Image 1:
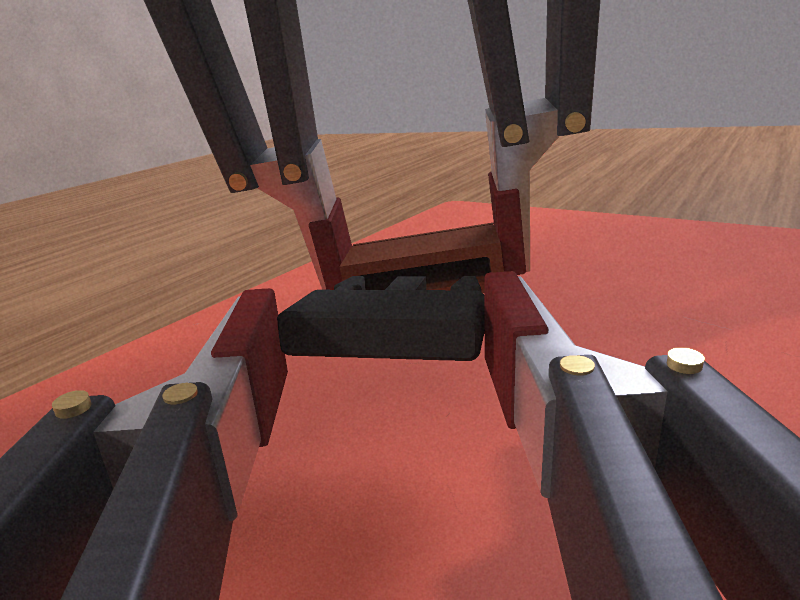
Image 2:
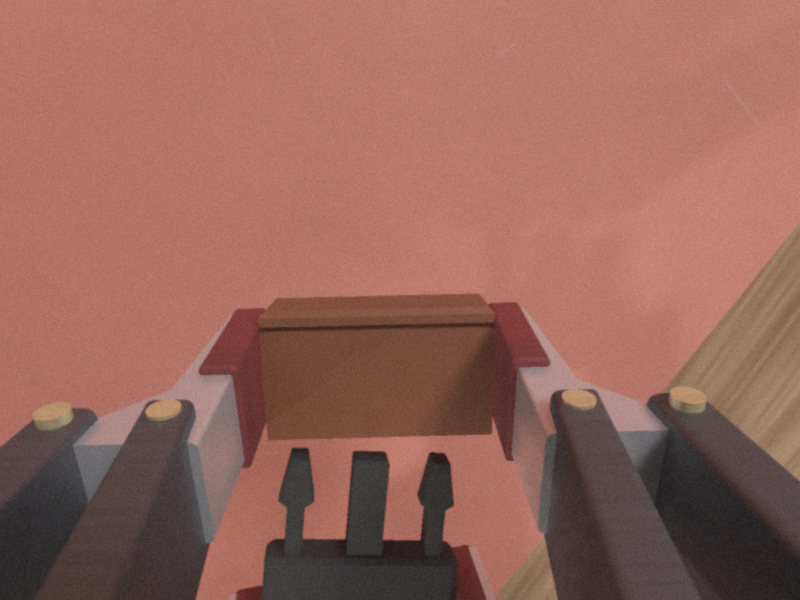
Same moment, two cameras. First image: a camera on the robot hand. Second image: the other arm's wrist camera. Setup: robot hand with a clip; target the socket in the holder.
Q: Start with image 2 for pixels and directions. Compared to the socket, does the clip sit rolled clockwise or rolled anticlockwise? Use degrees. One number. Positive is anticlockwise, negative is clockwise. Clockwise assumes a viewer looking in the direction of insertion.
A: -7
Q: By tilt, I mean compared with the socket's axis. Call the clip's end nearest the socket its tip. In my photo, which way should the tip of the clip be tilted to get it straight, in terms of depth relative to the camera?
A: Toward the camera
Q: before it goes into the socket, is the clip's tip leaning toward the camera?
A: no
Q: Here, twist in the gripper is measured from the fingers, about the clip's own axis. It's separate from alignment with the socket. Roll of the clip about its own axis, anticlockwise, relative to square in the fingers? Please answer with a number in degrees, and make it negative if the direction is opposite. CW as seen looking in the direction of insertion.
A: -1
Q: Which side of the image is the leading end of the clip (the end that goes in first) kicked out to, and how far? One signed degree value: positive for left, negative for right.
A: -7°
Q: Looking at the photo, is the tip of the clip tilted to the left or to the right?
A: To the right.
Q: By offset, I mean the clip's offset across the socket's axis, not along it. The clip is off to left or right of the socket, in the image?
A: Left
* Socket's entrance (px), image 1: (422, 278)
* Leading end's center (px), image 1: (412, 287)
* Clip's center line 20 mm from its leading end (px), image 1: (396, 307)
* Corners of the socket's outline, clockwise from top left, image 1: (353, 276), (489, 256), (492, 280), (358, 299)
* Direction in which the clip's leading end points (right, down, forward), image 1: [0.21, -0.25, 0.94]
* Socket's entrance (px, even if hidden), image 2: (380, 422)
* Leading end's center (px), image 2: (371, 455)
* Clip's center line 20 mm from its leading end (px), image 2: (363, 544)
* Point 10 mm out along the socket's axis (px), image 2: (381, 465)
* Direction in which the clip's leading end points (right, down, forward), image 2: [0.09, -0.99, -0.12]
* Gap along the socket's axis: 7.6 mm
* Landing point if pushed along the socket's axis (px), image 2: (369, 422)
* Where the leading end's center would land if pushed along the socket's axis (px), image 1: (414, 279)
